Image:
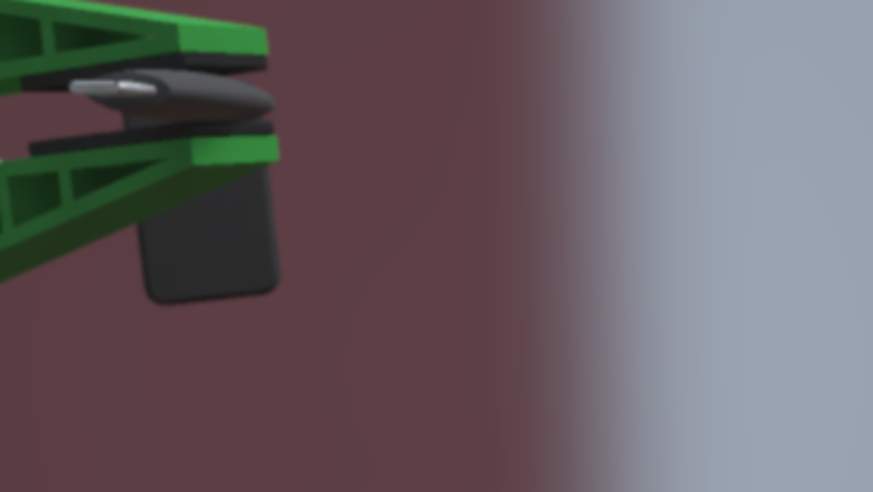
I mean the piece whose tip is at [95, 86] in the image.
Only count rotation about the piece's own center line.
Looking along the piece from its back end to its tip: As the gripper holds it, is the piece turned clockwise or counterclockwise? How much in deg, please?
6.1° counterclockwise
